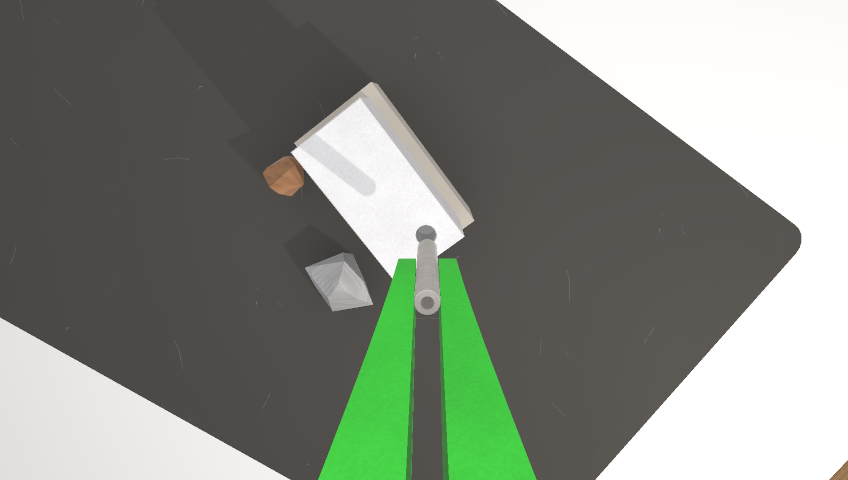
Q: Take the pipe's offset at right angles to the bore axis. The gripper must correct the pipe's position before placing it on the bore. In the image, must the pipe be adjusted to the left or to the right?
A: To the left

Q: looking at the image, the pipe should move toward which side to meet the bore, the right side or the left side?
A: the left side
